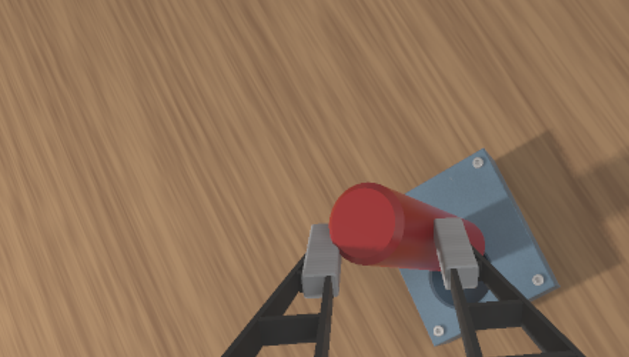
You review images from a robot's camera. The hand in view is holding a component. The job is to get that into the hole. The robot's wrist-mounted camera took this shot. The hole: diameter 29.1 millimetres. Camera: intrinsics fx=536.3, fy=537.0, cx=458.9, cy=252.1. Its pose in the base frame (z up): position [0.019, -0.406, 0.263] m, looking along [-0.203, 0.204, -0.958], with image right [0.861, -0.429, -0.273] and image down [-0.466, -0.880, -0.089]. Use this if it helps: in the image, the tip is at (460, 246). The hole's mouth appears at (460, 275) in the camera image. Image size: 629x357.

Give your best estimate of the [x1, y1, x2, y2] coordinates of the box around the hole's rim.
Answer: [431, 244, 491, 307]
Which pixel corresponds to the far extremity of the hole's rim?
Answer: (432, 267)
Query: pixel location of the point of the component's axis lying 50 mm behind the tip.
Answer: (421, 237)
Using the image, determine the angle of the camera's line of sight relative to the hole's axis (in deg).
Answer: 15.9°
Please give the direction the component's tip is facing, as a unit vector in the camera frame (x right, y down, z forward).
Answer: [0.29, 0.06, 0.96]
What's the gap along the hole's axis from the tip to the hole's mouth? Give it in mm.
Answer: 3.0 mm
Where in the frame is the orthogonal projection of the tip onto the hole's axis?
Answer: (459, 275)
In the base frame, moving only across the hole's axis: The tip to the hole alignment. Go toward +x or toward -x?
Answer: -x
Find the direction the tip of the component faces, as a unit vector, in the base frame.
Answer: [0.03, 0.02, -1.00]
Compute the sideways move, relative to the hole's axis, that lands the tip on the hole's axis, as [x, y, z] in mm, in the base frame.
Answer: [-6.6, -11.5, 0.0]
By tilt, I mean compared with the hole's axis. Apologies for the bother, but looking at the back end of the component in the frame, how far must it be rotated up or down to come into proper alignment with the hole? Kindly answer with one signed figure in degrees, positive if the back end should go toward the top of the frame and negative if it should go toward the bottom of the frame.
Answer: +2.0°
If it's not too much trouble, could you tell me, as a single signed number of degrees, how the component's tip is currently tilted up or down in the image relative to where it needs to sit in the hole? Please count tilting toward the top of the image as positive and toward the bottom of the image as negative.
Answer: +2.0°
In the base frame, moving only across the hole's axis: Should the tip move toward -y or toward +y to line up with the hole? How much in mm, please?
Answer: -y, 11.5 mm
